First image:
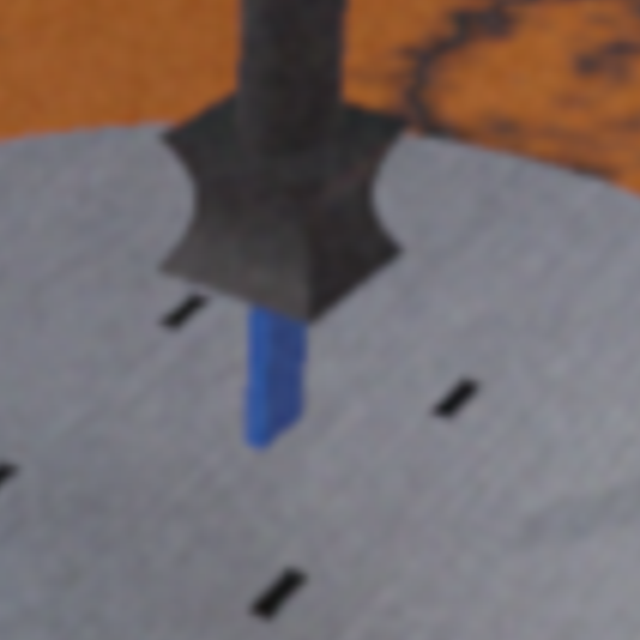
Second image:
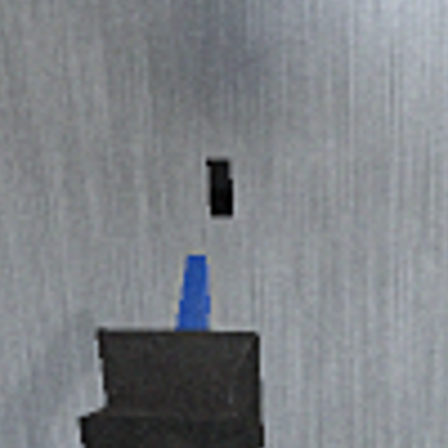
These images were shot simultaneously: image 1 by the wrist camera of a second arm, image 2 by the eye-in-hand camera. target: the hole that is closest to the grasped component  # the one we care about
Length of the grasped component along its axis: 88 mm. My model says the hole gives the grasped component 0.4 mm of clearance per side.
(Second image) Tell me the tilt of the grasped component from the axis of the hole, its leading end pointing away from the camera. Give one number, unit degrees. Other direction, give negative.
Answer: -5.9
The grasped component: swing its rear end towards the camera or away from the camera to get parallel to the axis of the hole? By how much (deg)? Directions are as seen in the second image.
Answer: 5.9° towards
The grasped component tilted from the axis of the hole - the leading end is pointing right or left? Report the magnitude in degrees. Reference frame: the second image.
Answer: 1.1° right
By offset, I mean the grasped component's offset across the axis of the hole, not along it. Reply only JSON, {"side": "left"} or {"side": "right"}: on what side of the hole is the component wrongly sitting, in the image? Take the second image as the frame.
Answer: {"side": "left"}
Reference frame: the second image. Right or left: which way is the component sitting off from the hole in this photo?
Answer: left
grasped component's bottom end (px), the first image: [273, 431]
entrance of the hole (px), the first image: [278, 593]
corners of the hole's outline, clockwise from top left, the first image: [287, 567], [311, 575], [269, 621], [245, 612]
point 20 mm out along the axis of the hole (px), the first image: [270, 429]
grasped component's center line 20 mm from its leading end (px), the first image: [283, 237]
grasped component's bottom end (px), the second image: [199, 279]
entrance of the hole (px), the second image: [220, 188]
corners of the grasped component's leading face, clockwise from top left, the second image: [187, 253], [206, 254], [210, 304], [191, 304]
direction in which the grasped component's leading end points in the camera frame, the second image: [0.03, -0.70, 0.72]
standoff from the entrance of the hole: 20.8 mm
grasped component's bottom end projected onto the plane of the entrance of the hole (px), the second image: [211, 180]
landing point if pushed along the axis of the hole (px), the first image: [282, 603]
